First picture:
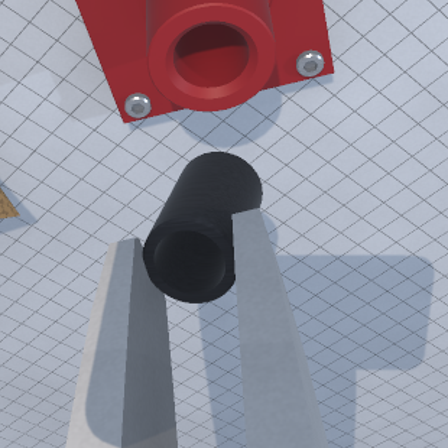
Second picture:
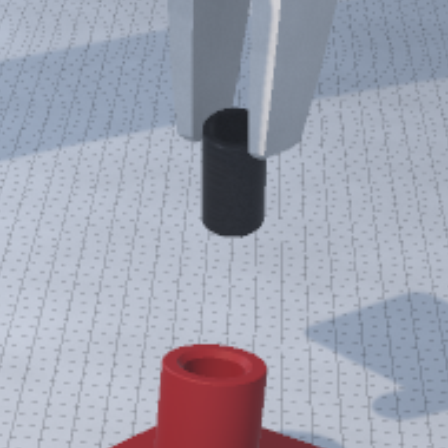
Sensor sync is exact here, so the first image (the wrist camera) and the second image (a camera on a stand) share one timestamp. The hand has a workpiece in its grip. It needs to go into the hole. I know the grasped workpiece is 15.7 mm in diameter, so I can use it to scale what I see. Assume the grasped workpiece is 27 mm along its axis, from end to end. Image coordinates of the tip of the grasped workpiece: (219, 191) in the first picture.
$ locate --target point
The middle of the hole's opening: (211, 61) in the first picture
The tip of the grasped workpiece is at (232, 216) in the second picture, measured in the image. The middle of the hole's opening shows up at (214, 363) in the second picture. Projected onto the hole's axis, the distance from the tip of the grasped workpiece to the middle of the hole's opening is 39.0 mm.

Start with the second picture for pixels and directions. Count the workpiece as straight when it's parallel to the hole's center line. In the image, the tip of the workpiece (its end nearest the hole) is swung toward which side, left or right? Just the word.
right
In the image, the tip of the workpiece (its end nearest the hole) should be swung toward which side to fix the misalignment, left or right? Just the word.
left
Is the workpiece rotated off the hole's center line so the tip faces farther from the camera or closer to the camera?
farther
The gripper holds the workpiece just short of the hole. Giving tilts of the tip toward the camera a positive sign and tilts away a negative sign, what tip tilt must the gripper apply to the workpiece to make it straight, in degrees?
+23°
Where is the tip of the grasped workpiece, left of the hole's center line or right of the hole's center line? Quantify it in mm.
right, 0.9 mm
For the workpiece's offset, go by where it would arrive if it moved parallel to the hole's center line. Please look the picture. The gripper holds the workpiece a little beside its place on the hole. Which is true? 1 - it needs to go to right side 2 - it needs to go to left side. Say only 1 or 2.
2
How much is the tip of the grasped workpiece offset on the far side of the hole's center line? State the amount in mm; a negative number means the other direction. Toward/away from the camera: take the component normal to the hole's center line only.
-0.2
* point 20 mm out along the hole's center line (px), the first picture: (217, 122)
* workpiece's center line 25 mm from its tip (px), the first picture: (192, 256)
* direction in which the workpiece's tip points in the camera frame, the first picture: [0.26, -0.50, 0.82]
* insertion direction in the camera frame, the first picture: [0.00, -0.76, 0.65]
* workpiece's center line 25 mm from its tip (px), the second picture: (234, 135)
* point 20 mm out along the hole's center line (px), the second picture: (222, 289)
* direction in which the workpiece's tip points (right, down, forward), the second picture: [0.05, 0.59, 0.80]
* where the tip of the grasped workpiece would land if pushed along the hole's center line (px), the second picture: (218, 363)
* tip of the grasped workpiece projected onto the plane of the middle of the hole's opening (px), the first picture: (208, 63)
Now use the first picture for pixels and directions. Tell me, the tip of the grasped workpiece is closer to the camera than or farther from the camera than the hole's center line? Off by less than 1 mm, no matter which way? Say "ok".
ok
